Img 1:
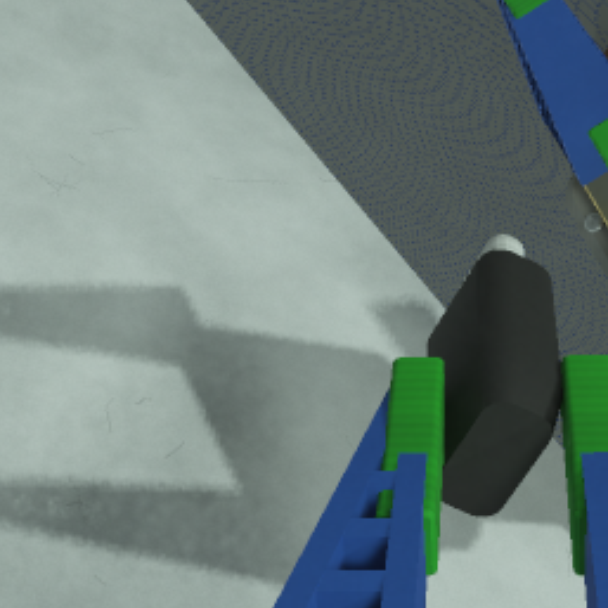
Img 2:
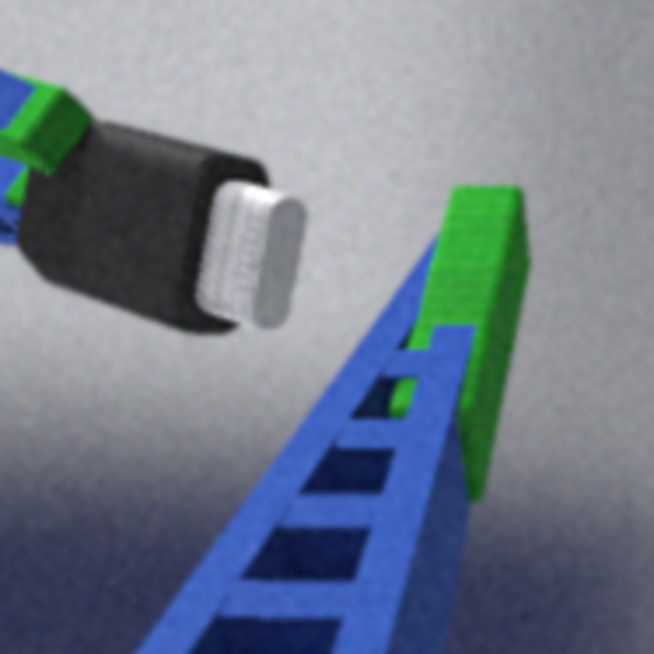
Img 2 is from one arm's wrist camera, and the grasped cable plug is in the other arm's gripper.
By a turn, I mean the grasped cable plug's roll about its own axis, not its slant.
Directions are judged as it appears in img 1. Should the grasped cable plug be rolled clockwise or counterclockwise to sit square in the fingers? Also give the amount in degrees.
30° counterclockwise
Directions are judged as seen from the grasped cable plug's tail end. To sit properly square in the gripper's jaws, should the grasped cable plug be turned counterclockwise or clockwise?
counterclockwise
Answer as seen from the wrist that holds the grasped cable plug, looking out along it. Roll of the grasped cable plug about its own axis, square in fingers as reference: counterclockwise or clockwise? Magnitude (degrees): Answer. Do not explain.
30° clockwise
